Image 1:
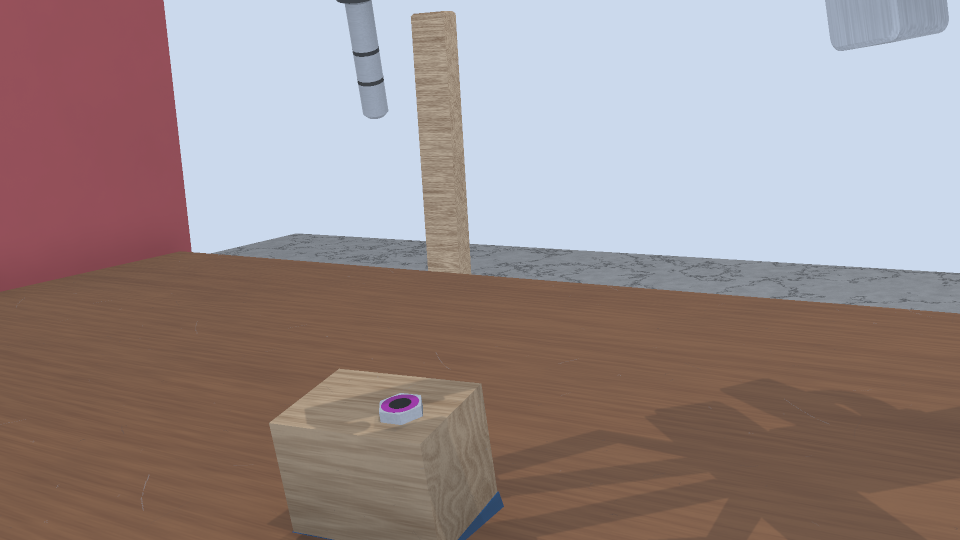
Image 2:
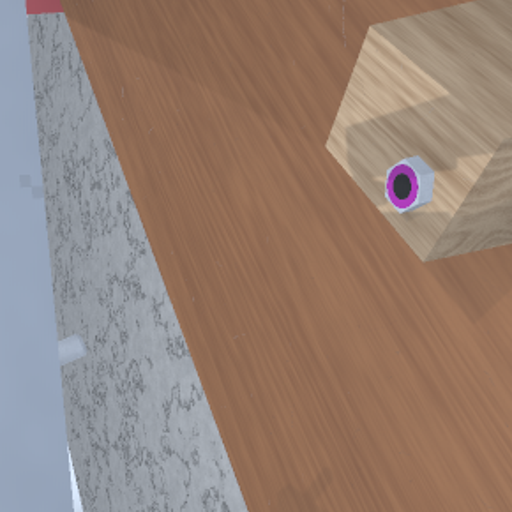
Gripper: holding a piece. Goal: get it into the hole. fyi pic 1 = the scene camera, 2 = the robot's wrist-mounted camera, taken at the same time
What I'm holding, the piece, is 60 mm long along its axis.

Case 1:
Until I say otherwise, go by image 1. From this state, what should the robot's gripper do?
Swing the piece's tail end 12.8 degrees away from the camera, pivoting on its tip. Move the piece 7.0 mm left and 21.8 mm away from the camera. Then guide it straight in.
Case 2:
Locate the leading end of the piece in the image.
(376, 115)
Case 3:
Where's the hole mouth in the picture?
(400, 403)
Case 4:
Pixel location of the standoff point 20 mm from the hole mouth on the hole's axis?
(389, 341)
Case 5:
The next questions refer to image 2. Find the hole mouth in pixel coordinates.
(402, 186)
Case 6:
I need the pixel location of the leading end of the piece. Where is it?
(83, 343)
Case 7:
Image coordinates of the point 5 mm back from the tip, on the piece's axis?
(66, 350)
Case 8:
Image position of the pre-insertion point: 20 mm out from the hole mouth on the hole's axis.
(324, 203)
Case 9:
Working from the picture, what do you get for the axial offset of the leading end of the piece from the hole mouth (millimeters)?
89.1
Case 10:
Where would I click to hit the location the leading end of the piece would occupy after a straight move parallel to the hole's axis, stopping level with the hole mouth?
(419, 272)
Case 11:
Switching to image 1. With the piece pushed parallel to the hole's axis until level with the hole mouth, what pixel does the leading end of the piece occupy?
(430, 433)
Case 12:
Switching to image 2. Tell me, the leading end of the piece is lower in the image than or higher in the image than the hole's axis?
lower
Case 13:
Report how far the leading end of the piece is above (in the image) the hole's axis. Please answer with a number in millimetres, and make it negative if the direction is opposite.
-22.8
